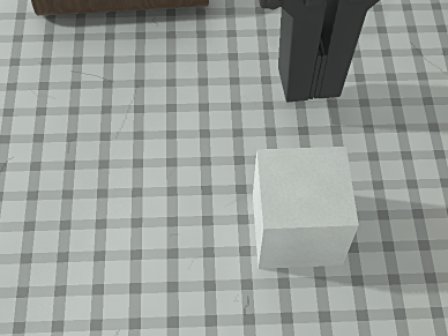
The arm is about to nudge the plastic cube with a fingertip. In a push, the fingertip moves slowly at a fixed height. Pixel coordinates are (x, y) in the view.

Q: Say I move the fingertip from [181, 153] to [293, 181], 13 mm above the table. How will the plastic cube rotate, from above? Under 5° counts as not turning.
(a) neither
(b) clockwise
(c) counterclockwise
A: b
